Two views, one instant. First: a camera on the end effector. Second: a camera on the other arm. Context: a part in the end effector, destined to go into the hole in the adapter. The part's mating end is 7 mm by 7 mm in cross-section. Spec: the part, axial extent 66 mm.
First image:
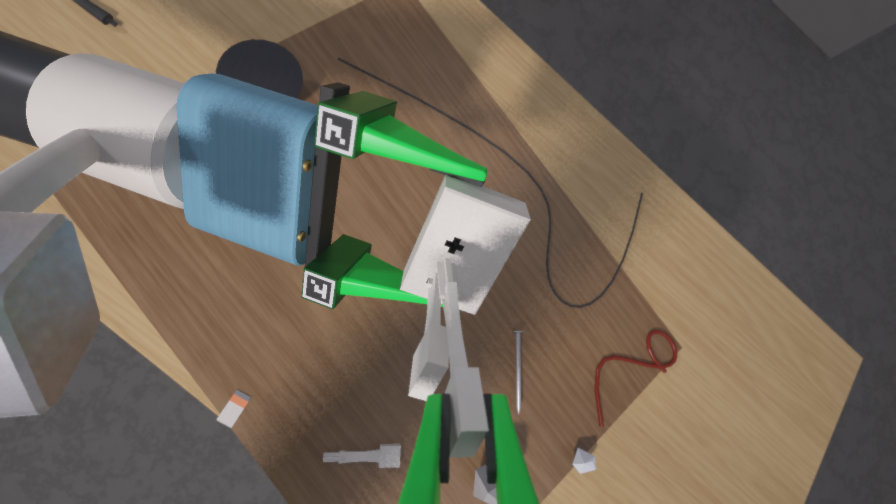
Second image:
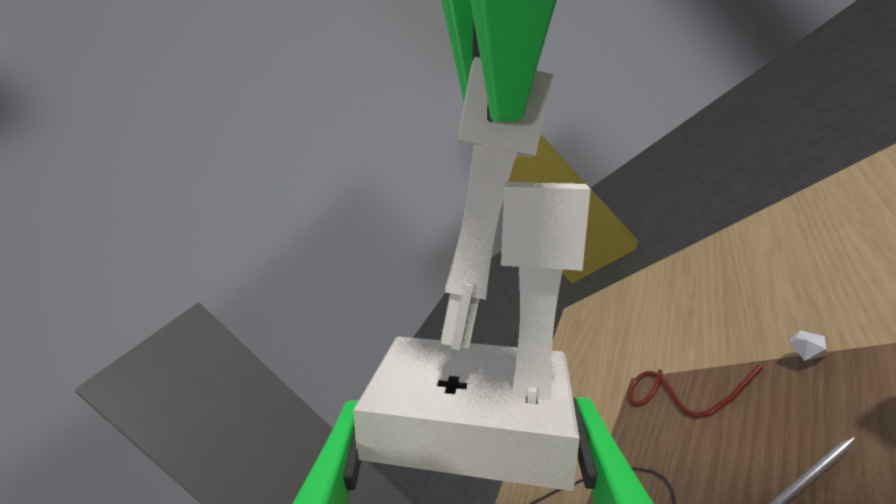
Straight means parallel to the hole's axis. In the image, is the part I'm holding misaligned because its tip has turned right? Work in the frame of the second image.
No
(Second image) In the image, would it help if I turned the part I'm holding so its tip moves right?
Yes
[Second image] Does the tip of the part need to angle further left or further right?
Further right
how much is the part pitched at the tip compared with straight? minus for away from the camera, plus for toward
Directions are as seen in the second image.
+9°
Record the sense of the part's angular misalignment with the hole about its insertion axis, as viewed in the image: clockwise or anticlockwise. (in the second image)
anticlockwise
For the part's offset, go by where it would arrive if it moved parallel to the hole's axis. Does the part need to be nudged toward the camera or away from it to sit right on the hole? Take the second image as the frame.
Away from it
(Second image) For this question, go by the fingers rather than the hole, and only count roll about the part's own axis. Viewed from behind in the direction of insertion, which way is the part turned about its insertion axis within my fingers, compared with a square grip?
Clockwise
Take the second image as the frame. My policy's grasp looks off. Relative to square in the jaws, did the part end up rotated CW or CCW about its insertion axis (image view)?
CW
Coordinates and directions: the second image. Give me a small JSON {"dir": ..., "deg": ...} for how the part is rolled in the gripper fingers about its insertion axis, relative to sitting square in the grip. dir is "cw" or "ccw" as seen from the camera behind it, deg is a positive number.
{"dir": "cw", "deg": 12}
